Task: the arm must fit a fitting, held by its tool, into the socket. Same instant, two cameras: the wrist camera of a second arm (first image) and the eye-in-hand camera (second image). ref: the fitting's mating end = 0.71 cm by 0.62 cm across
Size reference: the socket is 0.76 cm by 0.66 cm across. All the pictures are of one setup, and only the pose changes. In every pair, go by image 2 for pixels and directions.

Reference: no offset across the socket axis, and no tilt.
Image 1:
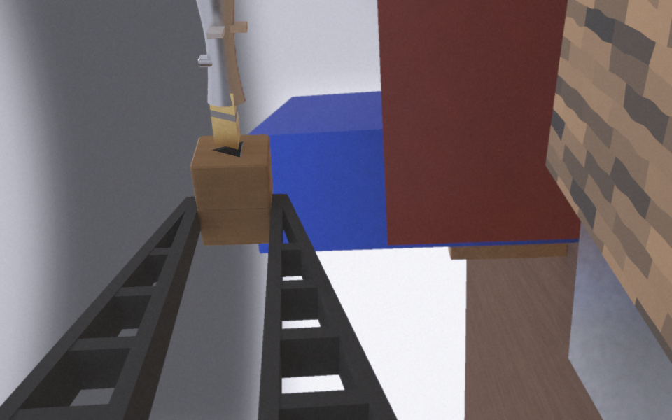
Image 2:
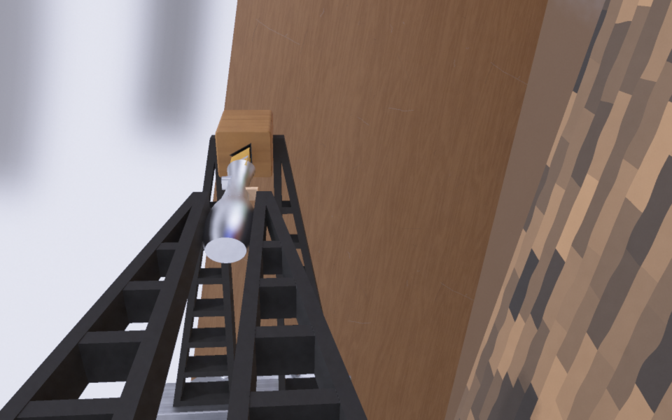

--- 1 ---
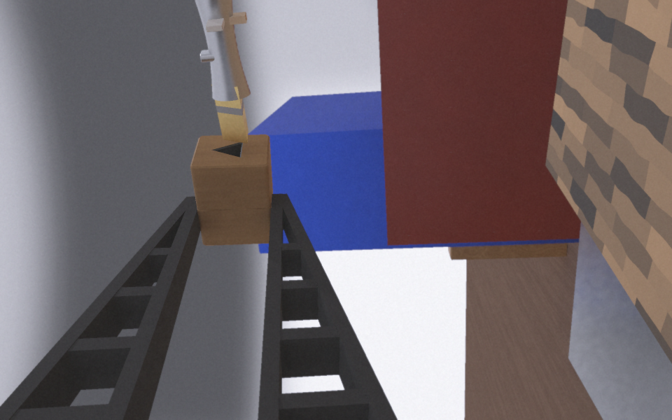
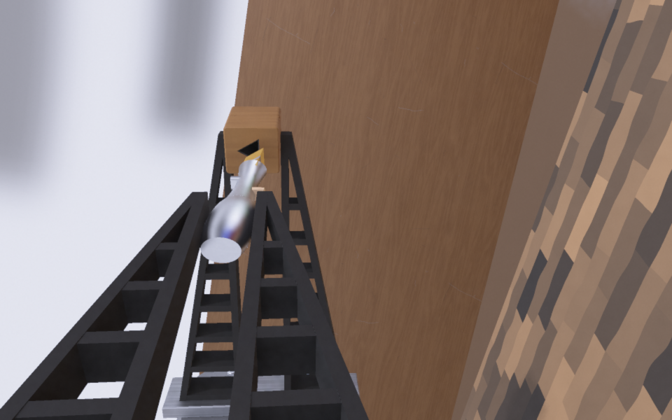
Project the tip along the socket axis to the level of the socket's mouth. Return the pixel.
[258, 153]

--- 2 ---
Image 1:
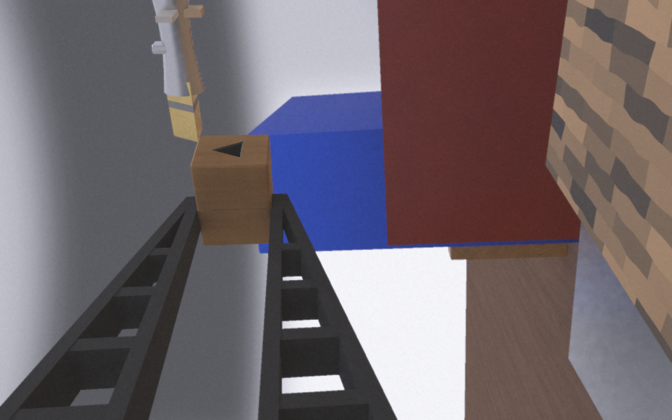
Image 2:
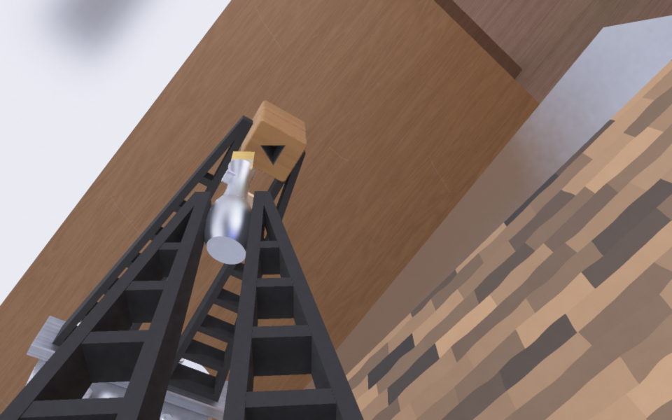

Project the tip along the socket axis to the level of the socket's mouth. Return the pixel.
[245, 150]

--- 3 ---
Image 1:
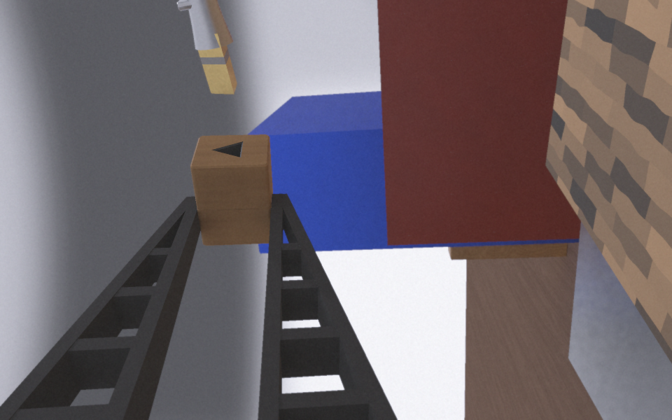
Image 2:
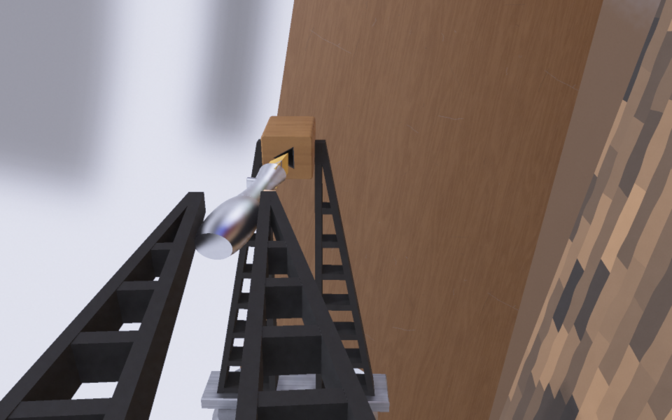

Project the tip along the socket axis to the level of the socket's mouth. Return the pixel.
[286, 147]

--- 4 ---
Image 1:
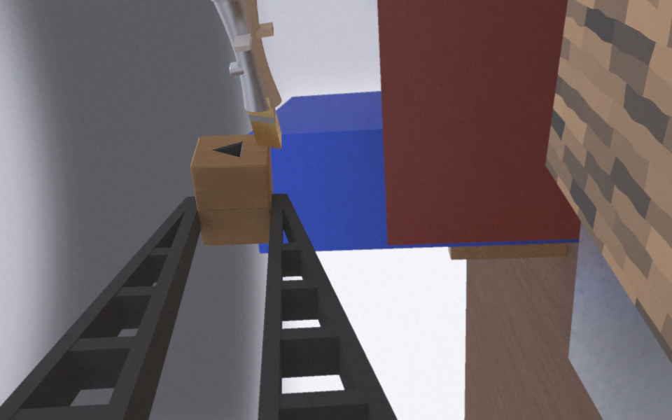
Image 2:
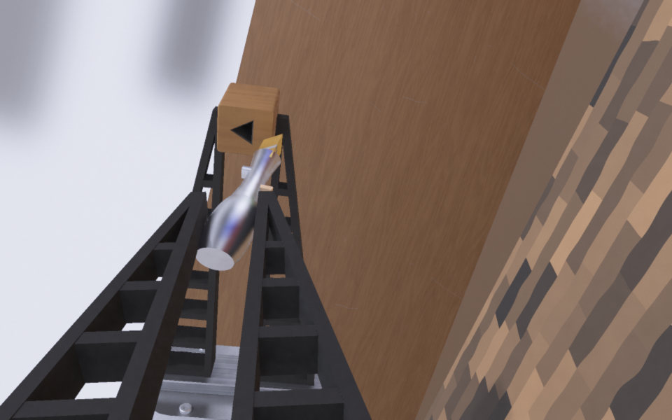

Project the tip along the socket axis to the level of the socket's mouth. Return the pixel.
[276, 139]

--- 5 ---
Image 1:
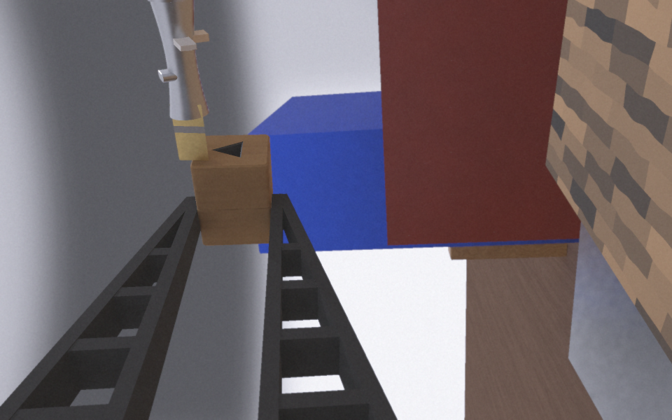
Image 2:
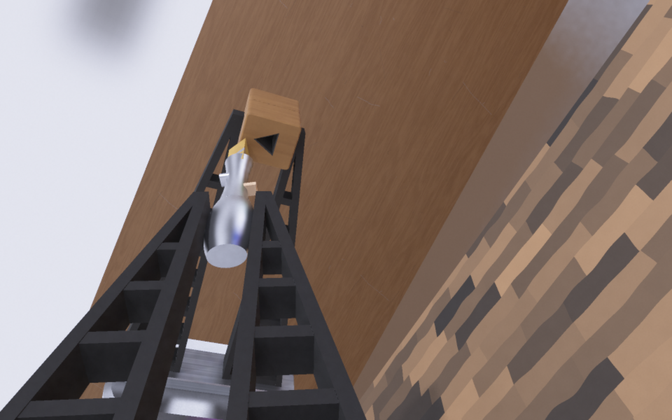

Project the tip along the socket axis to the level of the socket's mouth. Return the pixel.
[241, 147]
